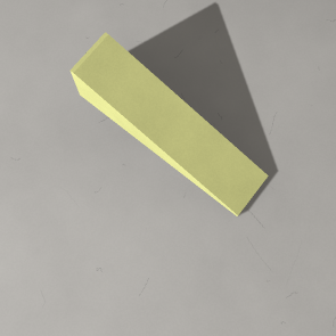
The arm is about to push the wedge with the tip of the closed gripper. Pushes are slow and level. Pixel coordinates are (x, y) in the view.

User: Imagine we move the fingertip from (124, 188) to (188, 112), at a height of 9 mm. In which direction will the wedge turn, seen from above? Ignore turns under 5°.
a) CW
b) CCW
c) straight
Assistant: b
